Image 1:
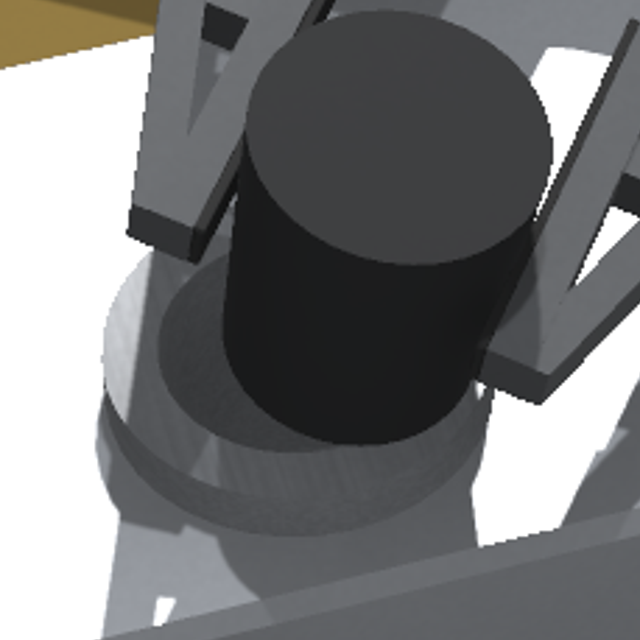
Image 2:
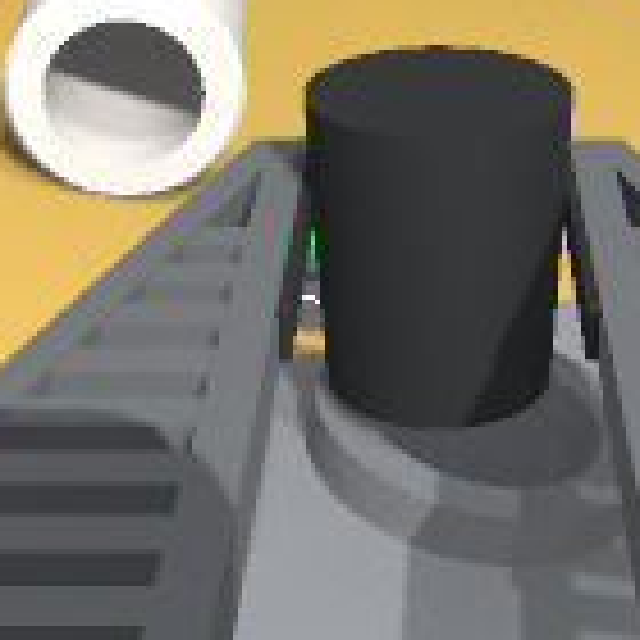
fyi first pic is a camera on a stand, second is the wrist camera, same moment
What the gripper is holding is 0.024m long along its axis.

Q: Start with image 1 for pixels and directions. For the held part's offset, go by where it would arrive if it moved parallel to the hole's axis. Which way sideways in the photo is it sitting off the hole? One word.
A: right

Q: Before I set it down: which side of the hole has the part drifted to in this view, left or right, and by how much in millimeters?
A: Right, 3.7 millimeters

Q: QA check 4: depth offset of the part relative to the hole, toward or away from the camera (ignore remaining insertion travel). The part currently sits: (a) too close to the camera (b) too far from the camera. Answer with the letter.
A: a

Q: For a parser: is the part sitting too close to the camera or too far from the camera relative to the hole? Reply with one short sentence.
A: It is too close to the camera.

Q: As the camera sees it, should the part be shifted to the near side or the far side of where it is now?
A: the far side

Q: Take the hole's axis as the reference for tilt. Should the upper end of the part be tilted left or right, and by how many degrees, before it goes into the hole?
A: Left, 9 degrees

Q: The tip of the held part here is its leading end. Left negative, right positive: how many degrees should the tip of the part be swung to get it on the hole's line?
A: 9°

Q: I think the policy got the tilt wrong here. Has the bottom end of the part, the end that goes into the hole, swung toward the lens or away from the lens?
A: away
